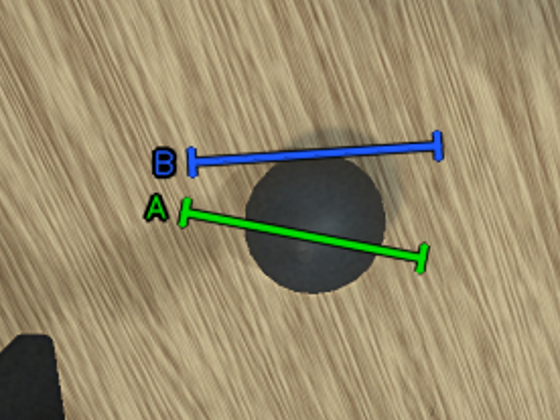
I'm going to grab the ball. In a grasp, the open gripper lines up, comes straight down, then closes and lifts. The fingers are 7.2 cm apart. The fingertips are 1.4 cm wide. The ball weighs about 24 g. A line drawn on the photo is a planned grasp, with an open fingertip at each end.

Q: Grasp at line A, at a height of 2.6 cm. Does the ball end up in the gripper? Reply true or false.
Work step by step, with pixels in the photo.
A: Open fingertips: (184, 212) and (422, 258)
Way in: clear.
The fingers overlap it by 1.7 cm from their tips.
Width at the pads: 4.0 cm
Once gripped, the pads press on it about 10° from head-on.
Weight: about 24 g
Center of mass: (315, 222), 0.3 cm horizontally from the middle of where it's gripped
The pads can hold that.
Answer: true
